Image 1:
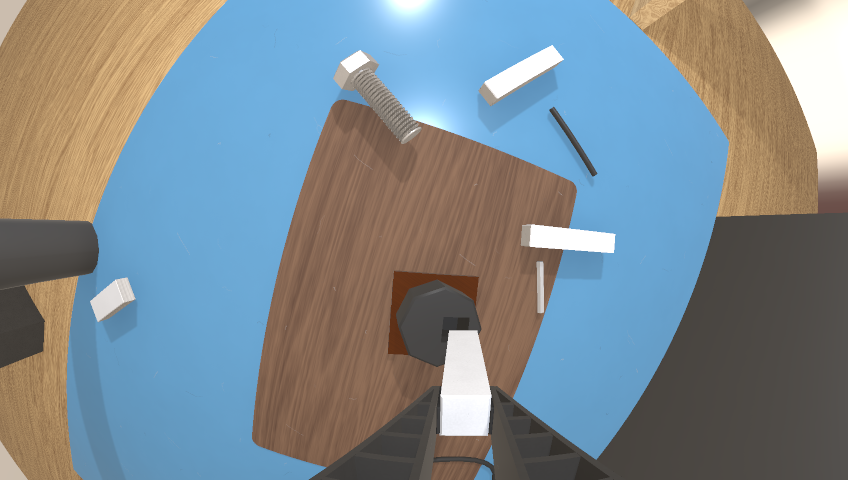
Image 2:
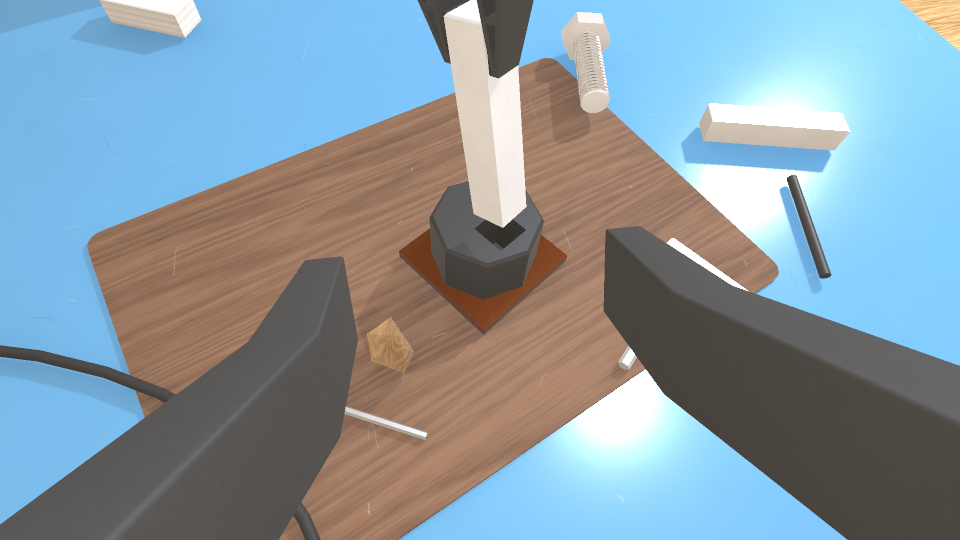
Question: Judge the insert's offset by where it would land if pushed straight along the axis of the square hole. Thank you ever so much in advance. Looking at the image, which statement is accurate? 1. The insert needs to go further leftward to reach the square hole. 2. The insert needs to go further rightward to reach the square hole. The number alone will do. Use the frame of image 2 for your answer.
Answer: 2
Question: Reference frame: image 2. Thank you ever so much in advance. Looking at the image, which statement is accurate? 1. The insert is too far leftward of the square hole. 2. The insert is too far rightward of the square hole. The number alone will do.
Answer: 1
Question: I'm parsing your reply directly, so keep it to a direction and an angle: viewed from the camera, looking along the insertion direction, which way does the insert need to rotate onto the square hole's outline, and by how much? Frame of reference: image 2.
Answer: clockwise 5°
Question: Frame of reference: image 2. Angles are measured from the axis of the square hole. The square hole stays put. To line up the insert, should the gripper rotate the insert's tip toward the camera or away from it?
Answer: Rotate the tip 10° away from the camera.
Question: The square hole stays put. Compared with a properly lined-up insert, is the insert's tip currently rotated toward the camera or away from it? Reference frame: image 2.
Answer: The tip is rotated 10° toward the camera.
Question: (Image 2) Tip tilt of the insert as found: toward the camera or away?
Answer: As found, the tip is tilted 10° toward the camera.
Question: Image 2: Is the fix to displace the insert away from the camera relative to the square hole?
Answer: Yes
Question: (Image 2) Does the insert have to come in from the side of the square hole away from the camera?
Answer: No
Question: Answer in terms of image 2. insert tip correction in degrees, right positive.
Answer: -10
